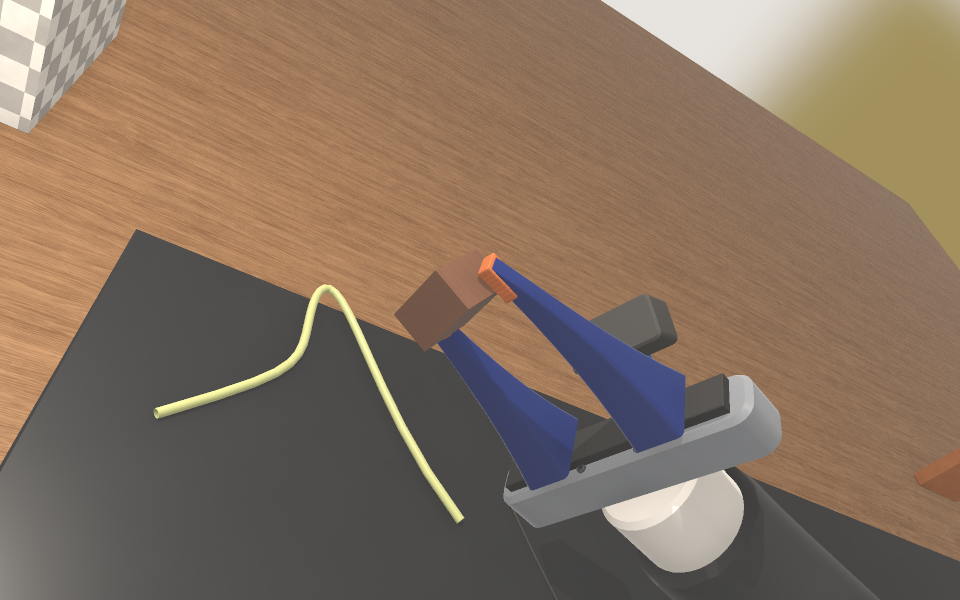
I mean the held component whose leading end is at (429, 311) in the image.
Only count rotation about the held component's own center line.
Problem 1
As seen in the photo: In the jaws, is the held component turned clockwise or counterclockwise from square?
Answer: Counterclockwise
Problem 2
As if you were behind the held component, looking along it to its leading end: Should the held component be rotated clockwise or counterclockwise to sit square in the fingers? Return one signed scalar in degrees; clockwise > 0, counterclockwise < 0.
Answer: -11.0
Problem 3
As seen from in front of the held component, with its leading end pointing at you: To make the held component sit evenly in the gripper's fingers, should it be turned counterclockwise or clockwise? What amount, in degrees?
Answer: Clockwise, 11.0°
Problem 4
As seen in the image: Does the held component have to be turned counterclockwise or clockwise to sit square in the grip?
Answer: Clockwise
